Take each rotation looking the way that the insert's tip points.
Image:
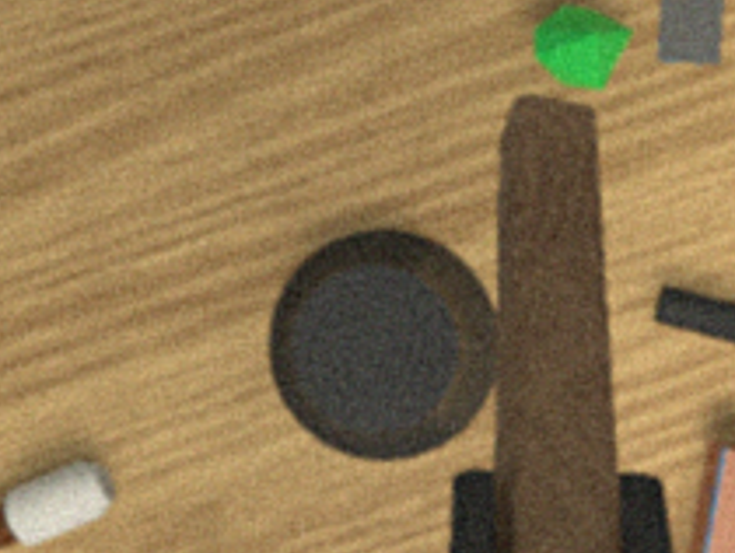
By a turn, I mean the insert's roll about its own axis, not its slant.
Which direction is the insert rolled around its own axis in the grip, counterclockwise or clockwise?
Clockwise
